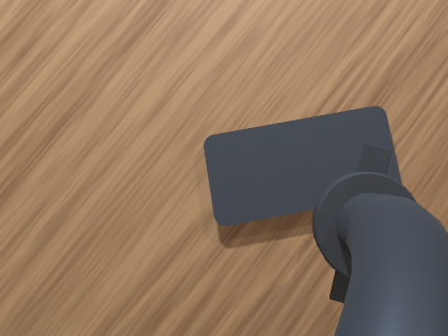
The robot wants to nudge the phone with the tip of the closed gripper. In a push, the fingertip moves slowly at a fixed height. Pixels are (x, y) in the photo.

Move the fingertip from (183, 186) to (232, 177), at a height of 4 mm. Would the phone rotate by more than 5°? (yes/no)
no
